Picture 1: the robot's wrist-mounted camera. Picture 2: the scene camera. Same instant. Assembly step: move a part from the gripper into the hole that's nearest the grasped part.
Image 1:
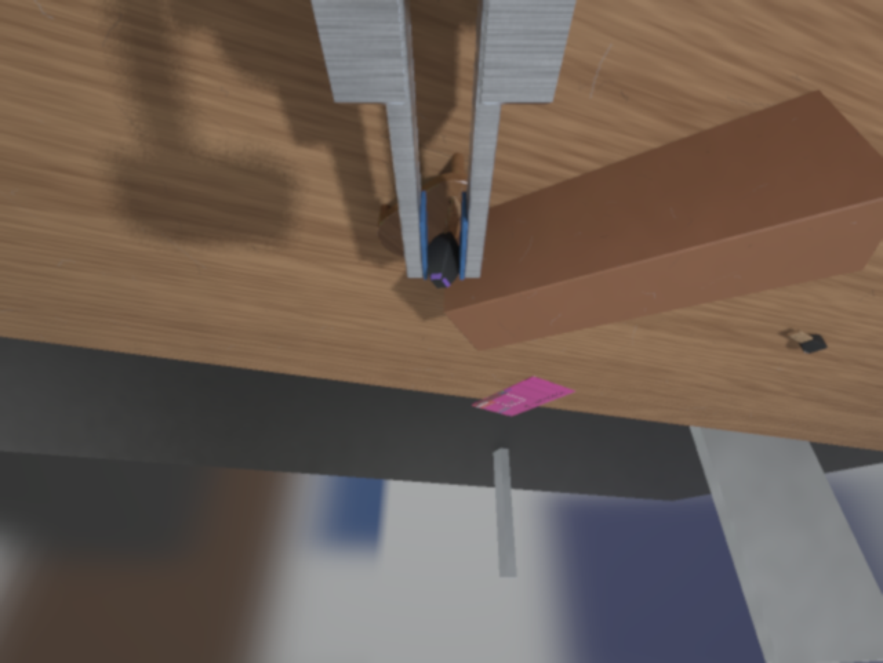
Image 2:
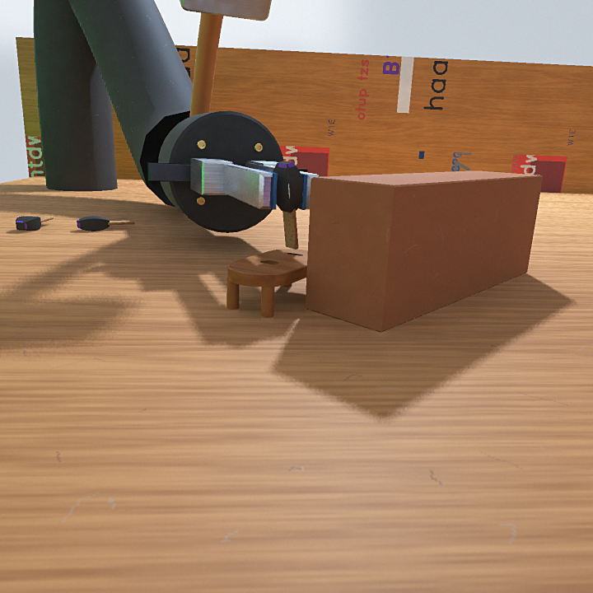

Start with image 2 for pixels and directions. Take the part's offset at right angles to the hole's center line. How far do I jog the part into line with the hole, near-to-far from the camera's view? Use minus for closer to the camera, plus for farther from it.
-3.6 mm
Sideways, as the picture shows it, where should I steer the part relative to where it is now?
Further right
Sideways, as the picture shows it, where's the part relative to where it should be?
Too far left
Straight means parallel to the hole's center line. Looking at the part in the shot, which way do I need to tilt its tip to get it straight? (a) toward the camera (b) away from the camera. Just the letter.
a
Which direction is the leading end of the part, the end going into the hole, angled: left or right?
right
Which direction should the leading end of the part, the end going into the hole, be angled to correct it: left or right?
left
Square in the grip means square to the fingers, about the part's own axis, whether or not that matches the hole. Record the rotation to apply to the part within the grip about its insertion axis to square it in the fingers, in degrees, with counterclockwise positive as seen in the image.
-25°
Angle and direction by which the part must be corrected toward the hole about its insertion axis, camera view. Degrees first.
15° counterclockwise
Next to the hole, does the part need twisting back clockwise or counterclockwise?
counterclockwise
